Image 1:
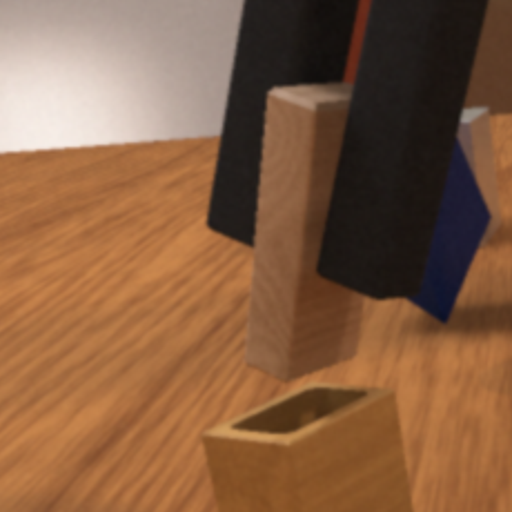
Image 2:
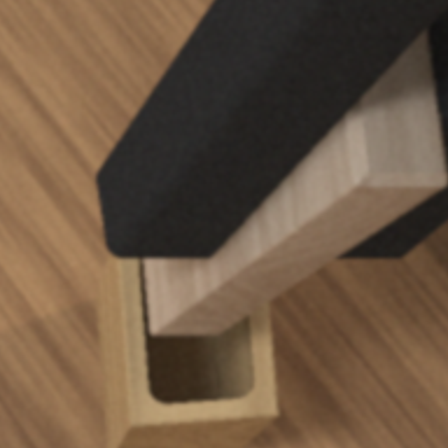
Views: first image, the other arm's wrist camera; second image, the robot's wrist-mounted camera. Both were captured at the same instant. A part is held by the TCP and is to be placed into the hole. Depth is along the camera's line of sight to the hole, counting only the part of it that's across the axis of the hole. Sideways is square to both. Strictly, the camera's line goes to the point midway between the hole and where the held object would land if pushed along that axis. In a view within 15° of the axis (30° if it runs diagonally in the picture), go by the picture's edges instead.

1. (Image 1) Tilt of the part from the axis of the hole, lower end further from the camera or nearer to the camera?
further
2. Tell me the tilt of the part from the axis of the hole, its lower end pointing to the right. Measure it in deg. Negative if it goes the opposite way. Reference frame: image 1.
-15
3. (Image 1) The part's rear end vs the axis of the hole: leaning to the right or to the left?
right
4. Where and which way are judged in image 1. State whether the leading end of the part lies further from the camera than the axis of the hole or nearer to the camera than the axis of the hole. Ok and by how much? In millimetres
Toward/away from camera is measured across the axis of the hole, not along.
6 mm further
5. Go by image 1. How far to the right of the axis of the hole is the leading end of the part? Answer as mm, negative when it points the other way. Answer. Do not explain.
2
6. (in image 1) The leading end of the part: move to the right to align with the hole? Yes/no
no
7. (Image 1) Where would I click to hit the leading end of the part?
(301, 362)
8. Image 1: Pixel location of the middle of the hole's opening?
(301, 409)
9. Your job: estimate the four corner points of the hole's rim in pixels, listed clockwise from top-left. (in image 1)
(223, 428), (313, 386), (373, 391), (287, 435)
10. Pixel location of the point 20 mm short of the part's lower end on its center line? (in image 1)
(314, 251)
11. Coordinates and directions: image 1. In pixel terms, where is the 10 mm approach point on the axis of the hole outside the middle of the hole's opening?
(290, 352)
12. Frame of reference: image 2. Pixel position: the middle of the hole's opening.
(195, 321)
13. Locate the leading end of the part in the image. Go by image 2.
(175, 271)
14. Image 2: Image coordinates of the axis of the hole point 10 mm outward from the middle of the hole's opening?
(208, 300)
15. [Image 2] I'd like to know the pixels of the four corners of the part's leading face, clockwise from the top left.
(140, 210), (199, 210), (211, 332), (151, 332)
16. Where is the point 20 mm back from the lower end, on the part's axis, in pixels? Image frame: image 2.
(255, 206)
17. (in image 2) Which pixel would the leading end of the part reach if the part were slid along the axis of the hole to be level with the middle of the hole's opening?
(168, 285)
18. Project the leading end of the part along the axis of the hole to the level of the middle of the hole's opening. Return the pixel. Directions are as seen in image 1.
(308, 398)
